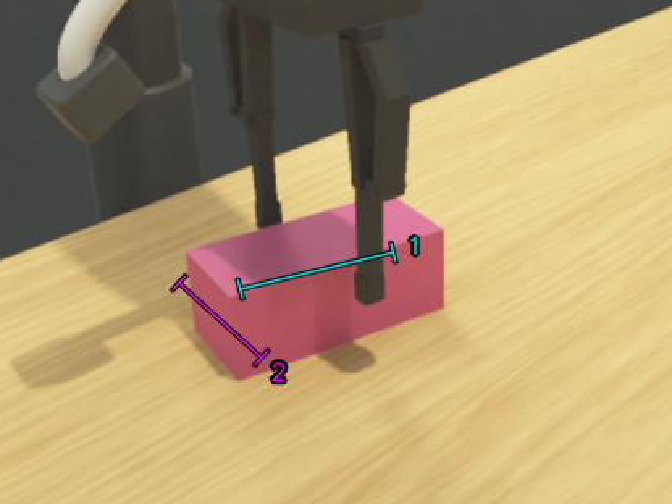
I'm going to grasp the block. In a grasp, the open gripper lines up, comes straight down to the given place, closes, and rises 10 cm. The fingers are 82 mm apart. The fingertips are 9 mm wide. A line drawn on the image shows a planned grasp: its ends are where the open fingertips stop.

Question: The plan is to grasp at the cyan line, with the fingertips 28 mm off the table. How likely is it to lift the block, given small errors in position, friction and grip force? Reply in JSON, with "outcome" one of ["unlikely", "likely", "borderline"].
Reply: {"outcome": "unlikely"}
